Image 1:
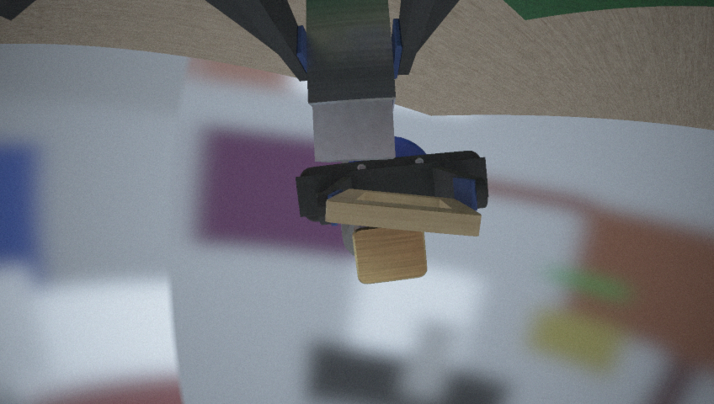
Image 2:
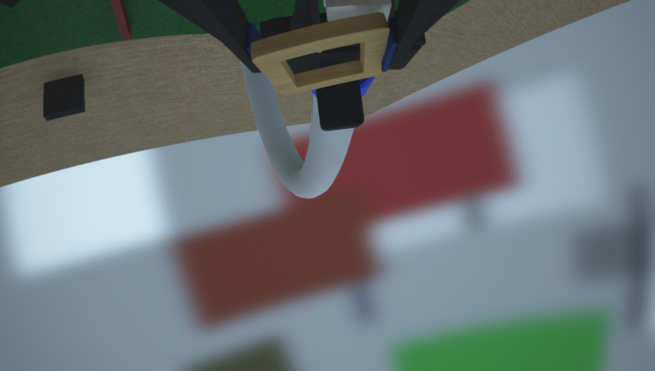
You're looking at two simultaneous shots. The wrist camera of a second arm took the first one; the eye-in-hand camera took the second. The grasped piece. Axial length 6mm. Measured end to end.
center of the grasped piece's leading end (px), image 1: (403, 199)
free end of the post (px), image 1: (357, 159)
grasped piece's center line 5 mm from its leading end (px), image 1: (401, 214)
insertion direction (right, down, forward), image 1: [-0.05, -0.99, -0.10]
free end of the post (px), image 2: (357, 21)
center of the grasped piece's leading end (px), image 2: (323, 52)
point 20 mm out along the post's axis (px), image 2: (363, 67)
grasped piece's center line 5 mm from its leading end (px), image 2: (326, 64)
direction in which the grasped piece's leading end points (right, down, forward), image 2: [-0.21, -0.98, 0.01]
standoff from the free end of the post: 13.4 mm
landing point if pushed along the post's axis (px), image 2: (320, 22)
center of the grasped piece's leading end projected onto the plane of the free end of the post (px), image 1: (401, 157)
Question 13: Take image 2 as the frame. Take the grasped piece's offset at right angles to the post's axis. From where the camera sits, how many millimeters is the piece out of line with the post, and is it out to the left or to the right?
14.0 mm, to the left
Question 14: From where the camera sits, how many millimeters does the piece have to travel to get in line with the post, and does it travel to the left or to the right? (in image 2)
14.0 mm, to the right
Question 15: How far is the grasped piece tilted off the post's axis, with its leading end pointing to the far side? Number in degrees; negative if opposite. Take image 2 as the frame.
0
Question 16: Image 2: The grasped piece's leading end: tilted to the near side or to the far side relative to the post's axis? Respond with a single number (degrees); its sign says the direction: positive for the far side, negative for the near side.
0
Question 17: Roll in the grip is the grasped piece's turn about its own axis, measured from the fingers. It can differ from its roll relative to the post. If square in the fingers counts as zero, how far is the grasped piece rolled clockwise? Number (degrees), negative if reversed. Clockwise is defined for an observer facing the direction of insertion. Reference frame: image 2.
-3
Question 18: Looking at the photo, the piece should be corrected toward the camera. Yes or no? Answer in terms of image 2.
No
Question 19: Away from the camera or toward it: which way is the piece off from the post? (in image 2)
toward
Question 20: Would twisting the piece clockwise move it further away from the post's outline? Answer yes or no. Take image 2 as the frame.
No
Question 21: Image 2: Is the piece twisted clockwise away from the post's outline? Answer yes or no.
No
